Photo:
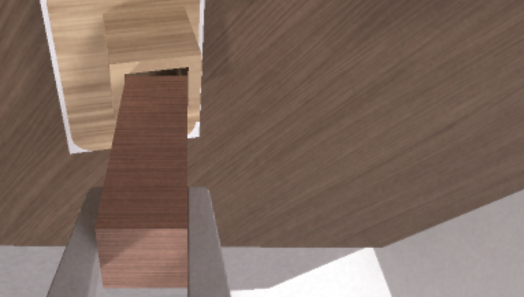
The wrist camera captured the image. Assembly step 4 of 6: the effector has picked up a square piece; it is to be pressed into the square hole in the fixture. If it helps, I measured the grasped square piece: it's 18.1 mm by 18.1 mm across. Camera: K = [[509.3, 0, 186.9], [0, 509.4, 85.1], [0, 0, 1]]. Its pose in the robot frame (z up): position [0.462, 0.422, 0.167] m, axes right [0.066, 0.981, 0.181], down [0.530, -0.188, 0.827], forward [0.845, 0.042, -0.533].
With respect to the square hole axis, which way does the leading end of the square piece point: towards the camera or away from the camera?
Away
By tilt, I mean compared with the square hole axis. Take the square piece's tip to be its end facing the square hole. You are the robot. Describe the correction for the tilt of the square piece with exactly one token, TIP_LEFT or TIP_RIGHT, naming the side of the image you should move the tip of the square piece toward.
TIP_LEFT
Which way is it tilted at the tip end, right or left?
right
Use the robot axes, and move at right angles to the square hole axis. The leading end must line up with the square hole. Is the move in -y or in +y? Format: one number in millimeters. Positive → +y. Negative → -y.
+0.5
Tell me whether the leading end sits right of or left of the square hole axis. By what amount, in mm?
0.5 mm left
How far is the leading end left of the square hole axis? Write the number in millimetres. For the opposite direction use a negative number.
+0.5
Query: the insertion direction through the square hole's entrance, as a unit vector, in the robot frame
[0.29, -0.04, -0.96]
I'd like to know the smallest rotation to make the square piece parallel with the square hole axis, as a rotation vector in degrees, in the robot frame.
[-9, 10, -3]
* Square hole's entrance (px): [157, 95]
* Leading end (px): [157, 101]
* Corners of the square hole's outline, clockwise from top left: [124, 74], [188, 67], [187, 114], [128, 121]
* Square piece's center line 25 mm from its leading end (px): [152, 154]
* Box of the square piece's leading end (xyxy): [125, 76, 187, 126]
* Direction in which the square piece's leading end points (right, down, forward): [0.00, -0.52, 0.85]
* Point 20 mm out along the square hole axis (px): [168, 141]
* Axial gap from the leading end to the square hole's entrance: 3.2 mm
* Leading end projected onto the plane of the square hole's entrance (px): [155, 95]
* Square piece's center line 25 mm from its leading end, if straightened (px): [171, 163]
